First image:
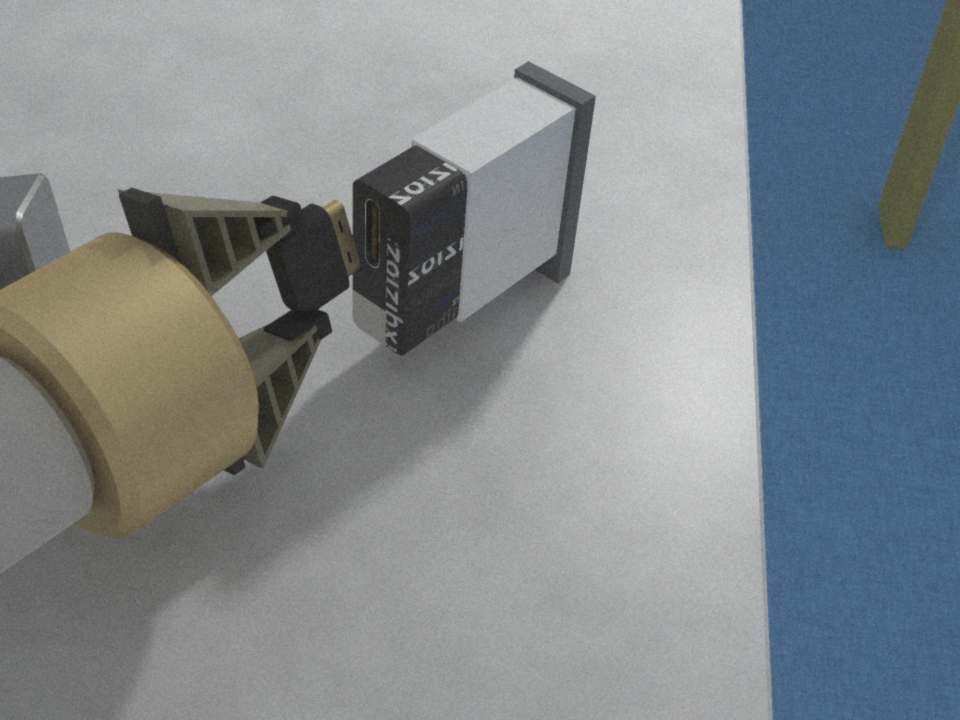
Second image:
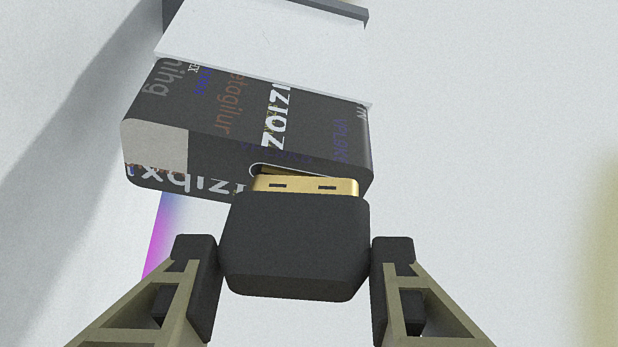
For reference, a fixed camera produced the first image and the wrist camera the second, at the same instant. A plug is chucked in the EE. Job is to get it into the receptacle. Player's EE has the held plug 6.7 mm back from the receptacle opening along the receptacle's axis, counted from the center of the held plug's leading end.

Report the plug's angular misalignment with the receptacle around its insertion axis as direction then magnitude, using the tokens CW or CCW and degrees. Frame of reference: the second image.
CCW 17
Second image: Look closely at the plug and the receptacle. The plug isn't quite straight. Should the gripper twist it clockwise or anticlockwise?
clockwise
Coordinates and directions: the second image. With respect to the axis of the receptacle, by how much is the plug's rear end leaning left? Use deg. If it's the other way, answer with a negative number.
+3
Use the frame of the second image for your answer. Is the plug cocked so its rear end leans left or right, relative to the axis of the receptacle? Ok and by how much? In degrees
left, 3°
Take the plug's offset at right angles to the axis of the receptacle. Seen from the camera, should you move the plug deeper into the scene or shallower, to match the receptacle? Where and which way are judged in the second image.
Deeper
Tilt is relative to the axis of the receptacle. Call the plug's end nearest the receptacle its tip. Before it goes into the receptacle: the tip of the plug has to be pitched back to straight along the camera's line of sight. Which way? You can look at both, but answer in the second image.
Toward the lens
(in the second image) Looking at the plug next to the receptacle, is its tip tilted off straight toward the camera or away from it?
Its tip is tilted off away from the camera.
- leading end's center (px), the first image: x=347, y=234
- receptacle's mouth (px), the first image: x=372, y=234
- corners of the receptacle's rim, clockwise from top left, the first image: x=366, y=197, x=379, y=205, x=378, y=269, x=365, y=261
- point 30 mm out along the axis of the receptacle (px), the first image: x=311, y=272
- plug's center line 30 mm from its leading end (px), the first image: x=284, y=276
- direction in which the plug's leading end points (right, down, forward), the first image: [0.67, -0.53, 0.52]
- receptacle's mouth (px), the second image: x=300, y=179
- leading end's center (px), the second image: x=304, y=183
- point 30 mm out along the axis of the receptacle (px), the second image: x=293, y=271
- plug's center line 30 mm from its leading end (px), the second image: x=289, y=283
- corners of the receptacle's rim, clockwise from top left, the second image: x=252, y=161, x=351, y=181, x=344, y=195, x=249, y=176
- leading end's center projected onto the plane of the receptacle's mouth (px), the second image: x=305, y=165
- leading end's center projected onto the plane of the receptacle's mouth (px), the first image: x=360, y=226
